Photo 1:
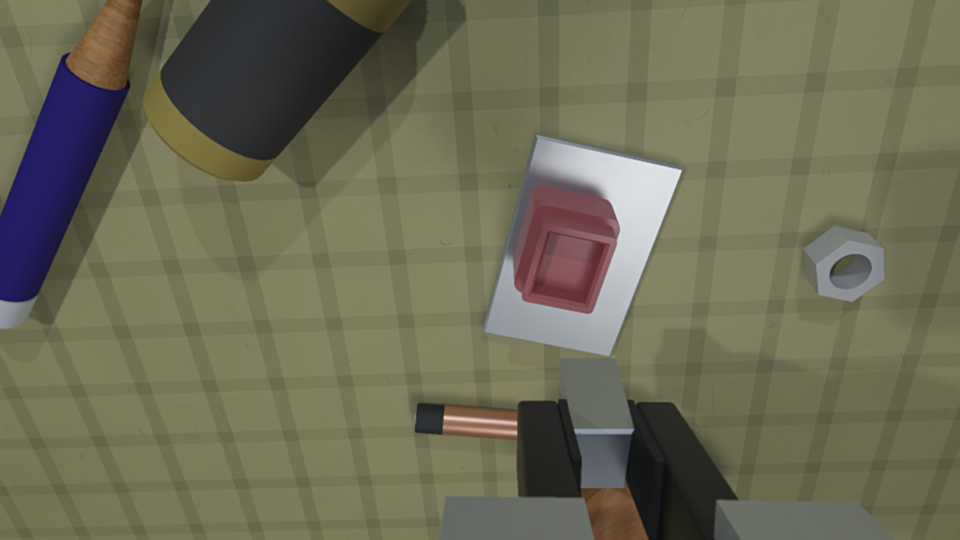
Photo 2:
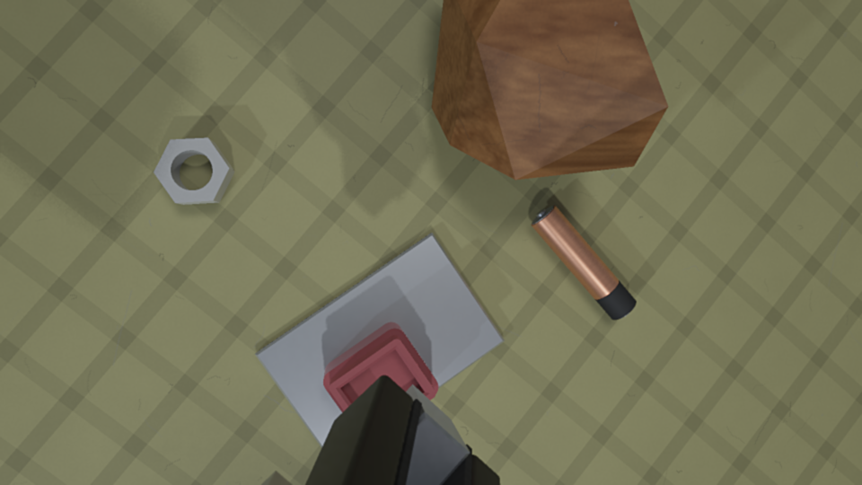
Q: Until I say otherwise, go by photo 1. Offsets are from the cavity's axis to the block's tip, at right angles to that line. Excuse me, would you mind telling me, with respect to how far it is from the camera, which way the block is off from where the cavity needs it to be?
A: Too far from the camera
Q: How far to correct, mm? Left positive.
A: -1 mm
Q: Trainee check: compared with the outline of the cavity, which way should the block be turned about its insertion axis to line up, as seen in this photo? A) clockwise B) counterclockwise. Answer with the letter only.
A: A
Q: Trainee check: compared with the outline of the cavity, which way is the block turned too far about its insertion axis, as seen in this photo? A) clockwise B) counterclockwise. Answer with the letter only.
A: B
